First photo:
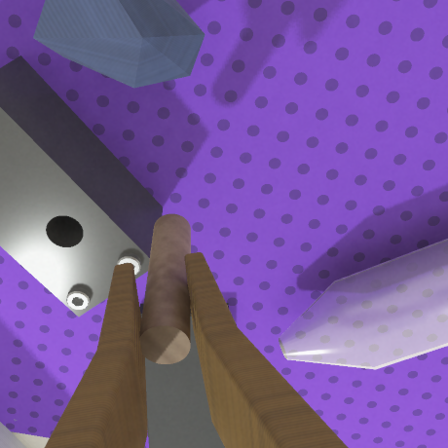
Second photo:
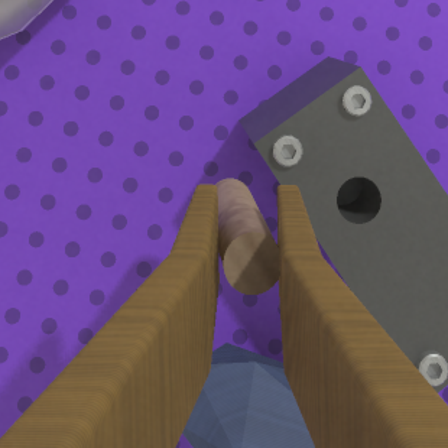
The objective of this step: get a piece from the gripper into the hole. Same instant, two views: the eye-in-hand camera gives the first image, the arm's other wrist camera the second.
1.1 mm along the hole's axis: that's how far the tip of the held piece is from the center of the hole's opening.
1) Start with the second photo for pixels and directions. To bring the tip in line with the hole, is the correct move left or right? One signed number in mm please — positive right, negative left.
30
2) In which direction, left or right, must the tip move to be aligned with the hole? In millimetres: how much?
right, 30 mm
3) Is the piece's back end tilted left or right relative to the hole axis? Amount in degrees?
0 deg
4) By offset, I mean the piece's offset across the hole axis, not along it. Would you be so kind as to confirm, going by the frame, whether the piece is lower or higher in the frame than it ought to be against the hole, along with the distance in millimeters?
Higher, 1 mm
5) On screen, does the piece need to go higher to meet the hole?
No
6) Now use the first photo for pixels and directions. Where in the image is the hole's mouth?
[64, 231]
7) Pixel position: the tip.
[172, 229]
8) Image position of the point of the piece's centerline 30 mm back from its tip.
[166, 313]
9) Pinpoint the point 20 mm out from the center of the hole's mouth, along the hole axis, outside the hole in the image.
[42, 280]
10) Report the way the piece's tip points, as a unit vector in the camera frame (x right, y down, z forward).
[0.04, -0.38, 0.93]
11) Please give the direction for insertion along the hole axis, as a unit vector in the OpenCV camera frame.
[0.03, -0.36, 0.93]
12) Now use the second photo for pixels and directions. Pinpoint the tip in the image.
[229, 201]
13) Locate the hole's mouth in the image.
[359, 200]
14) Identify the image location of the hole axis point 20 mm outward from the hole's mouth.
[387, 229]
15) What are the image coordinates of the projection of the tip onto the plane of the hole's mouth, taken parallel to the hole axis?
[229, 200]
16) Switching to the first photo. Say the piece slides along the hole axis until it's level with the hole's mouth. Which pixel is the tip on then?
[172, 227]
